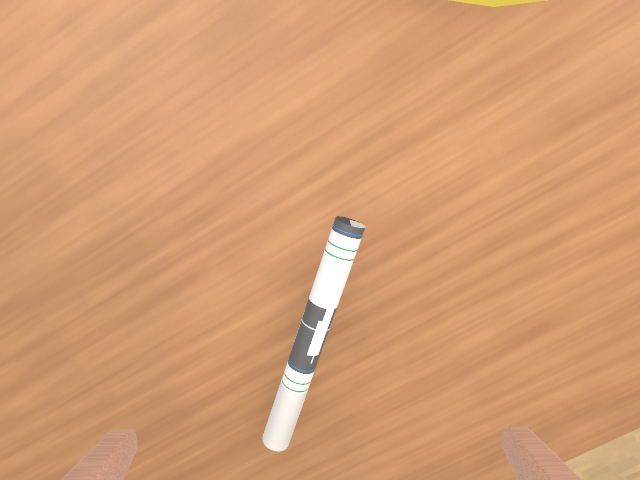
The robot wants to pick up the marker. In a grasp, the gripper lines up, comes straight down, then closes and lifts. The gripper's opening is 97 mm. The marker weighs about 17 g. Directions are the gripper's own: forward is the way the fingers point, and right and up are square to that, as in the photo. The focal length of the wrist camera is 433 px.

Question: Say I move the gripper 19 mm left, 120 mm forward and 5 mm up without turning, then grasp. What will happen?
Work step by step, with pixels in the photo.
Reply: Open fingertips: (190, 266) and (374, 265)
Their height above the table: 6 mm
Way in: clear.
The fingers overlap it by 10 mm from their tips.
Width at the pads: 15 mm
Once gripped, the pads press on it head-on.
Weight: about 17 g
Center of mass: (309, 340), 45 mm horizontally from the middle of where it's gripped
The pads can hold that.
Answer: It's held firmly, and lifts cleanly.

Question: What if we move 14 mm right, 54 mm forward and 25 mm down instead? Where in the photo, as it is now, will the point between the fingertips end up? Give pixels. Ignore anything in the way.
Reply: (355, 392)

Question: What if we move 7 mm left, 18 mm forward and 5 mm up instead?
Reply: (295, 380)

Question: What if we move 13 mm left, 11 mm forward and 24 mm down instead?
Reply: (279, 476)

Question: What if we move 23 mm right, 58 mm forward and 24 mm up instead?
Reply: (380, 274)

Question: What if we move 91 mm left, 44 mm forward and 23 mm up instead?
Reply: (57, 294)

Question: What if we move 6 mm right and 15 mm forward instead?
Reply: (339, 400)
